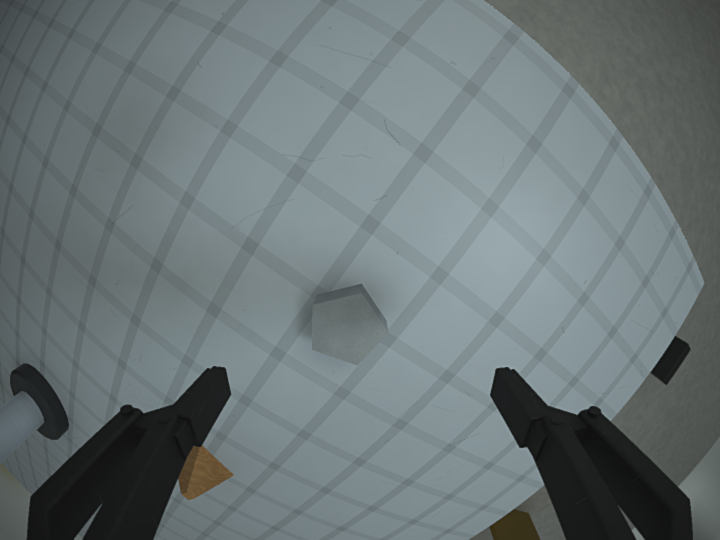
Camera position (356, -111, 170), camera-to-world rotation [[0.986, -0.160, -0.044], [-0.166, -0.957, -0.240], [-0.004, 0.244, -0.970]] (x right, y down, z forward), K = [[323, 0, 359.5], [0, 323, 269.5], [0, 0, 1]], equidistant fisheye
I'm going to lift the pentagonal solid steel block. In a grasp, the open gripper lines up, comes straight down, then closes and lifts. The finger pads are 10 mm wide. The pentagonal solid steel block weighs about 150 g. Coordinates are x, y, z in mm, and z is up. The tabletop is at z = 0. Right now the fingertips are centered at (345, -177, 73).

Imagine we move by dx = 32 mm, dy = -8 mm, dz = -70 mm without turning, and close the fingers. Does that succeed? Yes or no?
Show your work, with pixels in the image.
Open fingertips: (331, 318) and (499, 315)
Their height above the table: 3 mm
Way in: a finger hits the pentagonal solid steel block at (319, 336).
Answer: No
